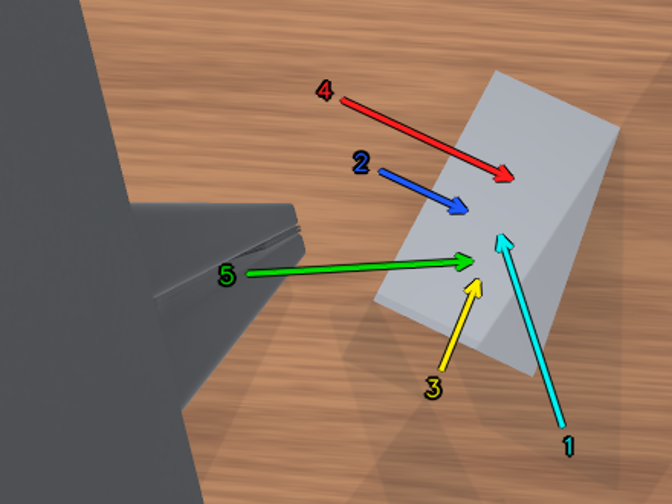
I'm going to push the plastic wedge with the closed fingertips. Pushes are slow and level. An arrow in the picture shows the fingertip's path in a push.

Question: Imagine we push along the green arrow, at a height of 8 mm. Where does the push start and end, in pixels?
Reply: From (248, 273) to (470, 261)

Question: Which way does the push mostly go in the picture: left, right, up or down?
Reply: right

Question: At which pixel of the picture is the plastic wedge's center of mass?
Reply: (499, 229)

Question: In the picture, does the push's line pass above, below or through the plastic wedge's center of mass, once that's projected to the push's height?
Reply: Below it

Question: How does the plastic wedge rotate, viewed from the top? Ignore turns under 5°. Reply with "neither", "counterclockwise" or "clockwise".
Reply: counterclockwise
